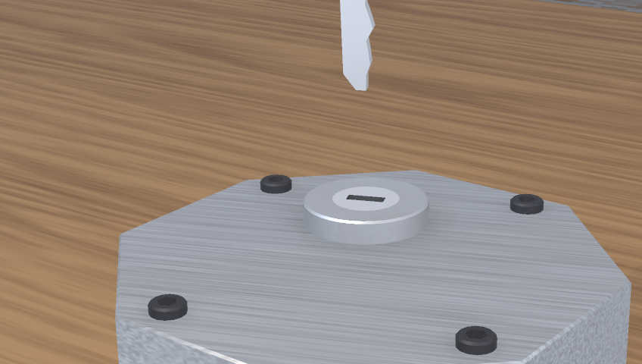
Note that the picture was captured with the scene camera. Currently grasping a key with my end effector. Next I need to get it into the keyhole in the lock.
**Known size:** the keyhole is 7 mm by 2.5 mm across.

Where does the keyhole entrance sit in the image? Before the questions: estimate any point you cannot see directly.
(365, 198)

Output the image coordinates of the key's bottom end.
(362, 88)

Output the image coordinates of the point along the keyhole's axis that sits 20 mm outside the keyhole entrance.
(365, 94)

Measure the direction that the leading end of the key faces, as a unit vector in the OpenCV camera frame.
[0.05, 0.88, 0.48]

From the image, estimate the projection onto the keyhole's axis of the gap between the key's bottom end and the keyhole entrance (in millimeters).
20

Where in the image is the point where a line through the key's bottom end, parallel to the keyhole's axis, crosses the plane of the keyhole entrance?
(363, 193)

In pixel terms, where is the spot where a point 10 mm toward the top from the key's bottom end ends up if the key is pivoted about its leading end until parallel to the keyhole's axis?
(361, 34)

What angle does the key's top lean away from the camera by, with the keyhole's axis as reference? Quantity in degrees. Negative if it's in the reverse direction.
-8

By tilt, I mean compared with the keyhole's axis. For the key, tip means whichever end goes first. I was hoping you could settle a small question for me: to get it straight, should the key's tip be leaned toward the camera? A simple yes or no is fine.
Yes

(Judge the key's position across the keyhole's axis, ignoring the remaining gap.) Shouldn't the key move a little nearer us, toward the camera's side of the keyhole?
Yes

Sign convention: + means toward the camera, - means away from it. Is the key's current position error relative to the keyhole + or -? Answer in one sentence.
The error is -.

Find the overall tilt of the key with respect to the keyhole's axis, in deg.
8
